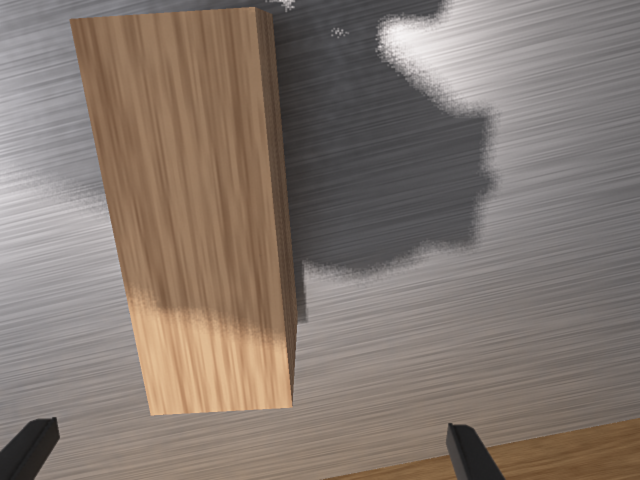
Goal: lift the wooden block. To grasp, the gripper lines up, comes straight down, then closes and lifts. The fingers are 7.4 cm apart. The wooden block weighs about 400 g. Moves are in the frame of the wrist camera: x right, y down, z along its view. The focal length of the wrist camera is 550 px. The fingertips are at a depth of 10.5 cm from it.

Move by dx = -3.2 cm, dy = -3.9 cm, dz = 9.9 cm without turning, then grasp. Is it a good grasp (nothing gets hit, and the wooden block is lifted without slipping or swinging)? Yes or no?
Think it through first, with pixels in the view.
Open fingertips: [99, 231] and [299, 235]
Their height above the table: 6.9 cm
Way in: clear.
The fingers overlap it by 0.8 cm from their tips.
Width at the pads: 5.8 cm
Once gripped, the pads press on it about 5° from head-on.
Weight: about 400 g
Center of mass: [213, 207], 0.5 cm horizontally from the middle of where it's gripped
The pads can hold that.
Answer: Yes

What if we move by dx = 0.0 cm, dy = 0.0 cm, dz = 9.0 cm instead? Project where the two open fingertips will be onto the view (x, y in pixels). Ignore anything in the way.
[179, 340] and [388, 344]

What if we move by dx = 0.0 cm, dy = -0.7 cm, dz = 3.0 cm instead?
[117, 355] and [418, 360]

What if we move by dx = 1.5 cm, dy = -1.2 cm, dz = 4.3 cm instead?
[191, 326] and [466, 331]

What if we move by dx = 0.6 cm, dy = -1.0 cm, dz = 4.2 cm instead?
[156, 335] and [433, 339]
